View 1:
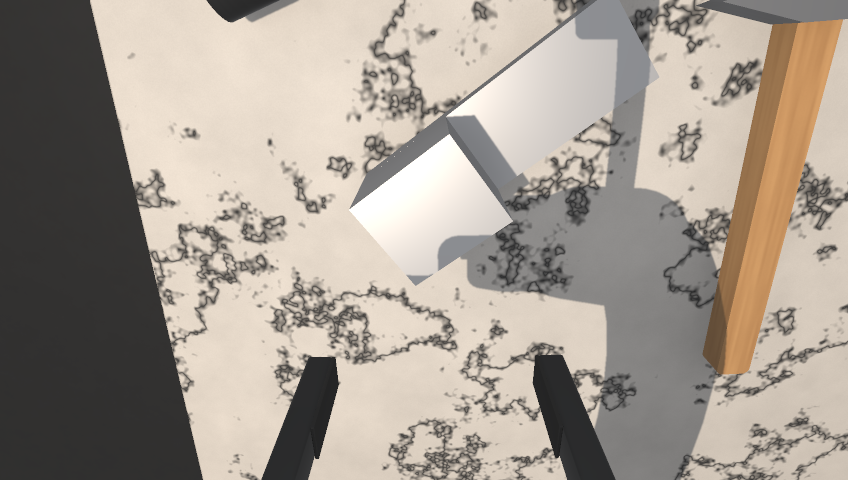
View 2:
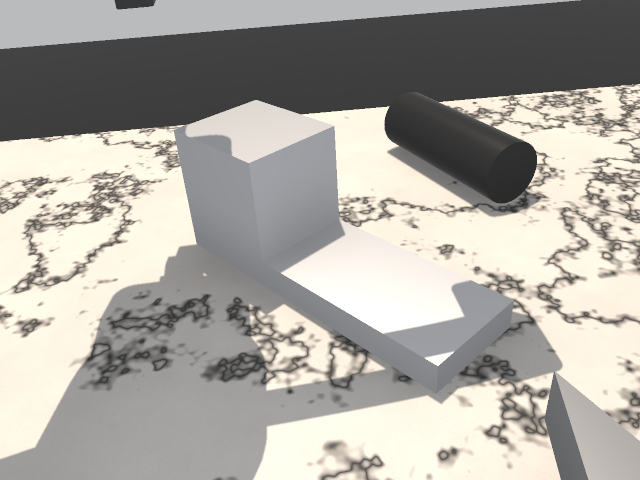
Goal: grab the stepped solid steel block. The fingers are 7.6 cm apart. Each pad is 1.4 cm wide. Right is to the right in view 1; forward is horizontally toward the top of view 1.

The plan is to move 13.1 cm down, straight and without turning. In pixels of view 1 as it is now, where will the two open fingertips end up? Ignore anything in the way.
[375, 237] and [491, 235]

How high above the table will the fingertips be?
0.9 cm

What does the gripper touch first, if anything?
Nothing

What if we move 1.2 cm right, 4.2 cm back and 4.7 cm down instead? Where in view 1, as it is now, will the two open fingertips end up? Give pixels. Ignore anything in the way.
[384, 375] and [530, 374]

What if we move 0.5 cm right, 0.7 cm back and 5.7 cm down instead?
[369, 308] and [518, 306]
